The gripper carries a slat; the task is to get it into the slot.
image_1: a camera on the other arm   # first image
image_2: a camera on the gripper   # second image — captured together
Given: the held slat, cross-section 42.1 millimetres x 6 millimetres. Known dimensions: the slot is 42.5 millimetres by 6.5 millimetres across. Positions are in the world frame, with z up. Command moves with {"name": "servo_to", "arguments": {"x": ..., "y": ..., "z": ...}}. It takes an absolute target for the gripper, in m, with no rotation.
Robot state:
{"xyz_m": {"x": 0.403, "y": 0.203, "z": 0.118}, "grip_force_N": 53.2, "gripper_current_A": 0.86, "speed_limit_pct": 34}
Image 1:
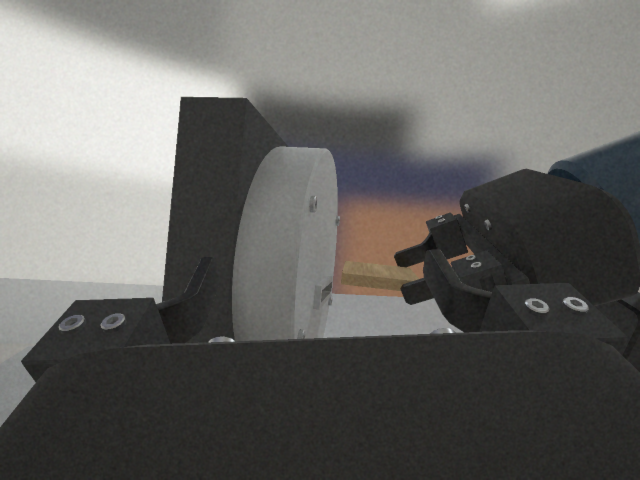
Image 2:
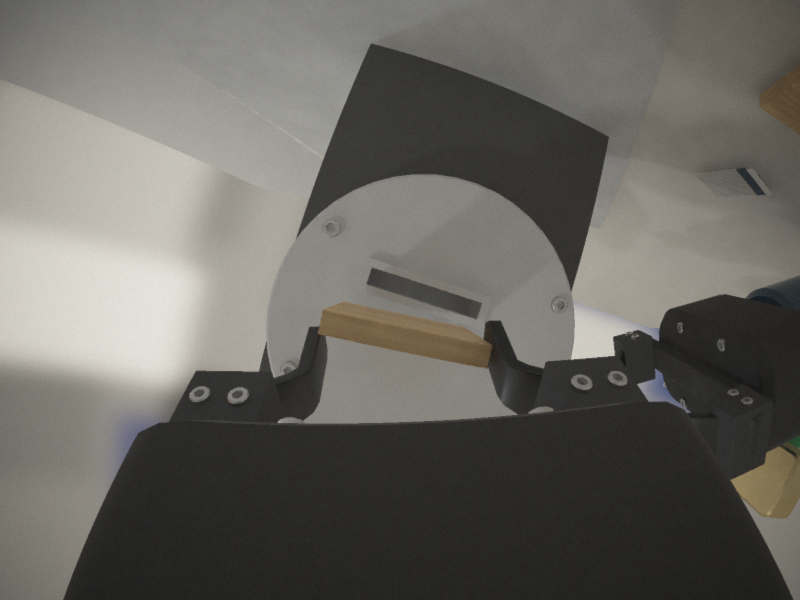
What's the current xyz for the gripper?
{"x": 0.403, "y": 0.203, "z": 0.118}
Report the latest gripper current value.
0.86 A
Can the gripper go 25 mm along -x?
{"name": "servo_to", "arguments": {"x": 0.378, "y": 0.203, "z": 0.118}}
